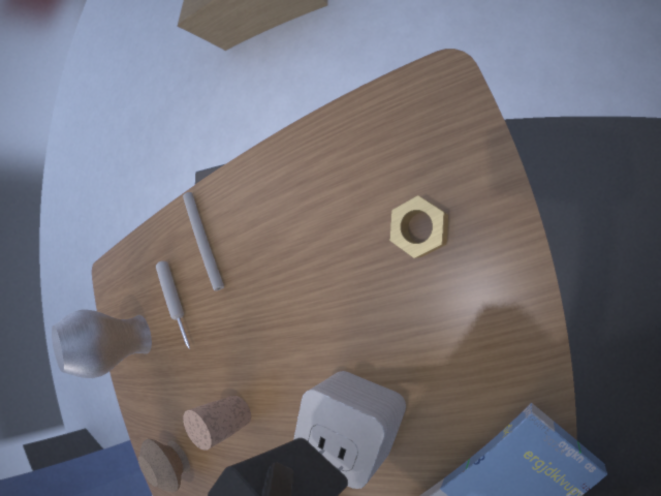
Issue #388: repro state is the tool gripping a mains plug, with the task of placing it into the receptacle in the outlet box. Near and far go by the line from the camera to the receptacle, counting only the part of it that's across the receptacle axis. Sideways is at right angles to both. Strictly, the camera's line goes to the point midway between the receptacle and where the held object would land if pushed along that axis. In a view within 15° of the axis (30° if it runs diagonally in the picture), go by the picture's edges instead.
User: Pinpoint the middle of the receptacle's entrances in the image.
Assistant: x=331, y=448

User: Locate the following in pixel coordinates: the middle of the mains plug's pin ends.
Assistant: x=330, y=461

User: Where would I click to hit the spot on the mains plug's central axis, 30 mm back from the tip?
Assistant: x=296, y=483

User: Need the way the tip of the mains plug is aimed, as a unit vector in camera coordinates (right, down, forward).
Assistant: [0.47, 0.21, 0.86]

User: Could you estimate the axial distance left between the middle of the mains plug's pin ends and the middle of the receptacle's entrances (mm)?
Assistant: 12.1 mm

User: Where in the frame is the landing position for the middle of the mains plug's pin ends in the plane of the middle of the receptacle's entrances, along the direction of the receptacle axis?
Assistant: x=342, y=450

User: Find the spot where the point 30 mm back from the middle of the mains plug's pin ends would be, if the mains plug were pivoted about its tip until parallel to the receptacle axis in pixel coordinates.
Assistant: x=295, y=494

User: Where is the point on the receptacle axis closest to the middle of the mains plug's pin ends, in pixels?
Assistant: x=319, y=459

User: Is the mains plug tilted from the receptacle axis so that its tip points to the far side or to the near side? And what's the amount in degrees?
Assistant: Far side, 11°

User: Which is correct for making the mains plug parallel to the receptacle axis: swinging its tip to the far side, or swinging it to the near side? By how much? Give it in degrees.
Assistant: Near side, 11°

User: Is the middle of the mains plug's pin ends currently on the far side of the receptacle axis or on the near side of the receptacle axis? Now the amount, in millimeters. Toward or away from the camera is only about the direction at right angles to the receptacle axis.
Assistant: Near side, 4.3 mm

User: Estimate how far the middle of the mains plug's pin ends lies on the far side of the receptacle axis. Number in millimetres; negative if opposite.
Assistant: -4.3

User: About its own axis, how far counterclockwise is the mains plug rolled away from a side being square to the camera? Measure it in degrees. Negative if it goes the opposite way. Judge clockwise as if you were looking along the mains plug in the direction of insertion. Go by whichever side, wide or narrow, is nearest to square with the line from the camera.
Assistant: +12

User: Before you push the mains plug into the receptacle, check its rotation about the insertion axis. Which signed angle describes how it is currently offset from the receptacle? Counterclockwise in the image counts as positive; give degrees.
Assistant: -16°
